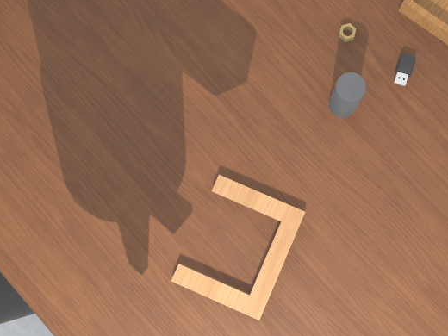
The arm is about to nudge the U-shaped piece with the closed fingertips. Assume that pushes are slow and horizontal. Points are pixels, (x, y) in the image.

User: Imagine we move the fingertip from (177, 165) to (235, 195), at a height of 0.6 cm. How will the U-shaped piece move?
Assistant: It slides, and turns clockwise by about 15° (seen from above).
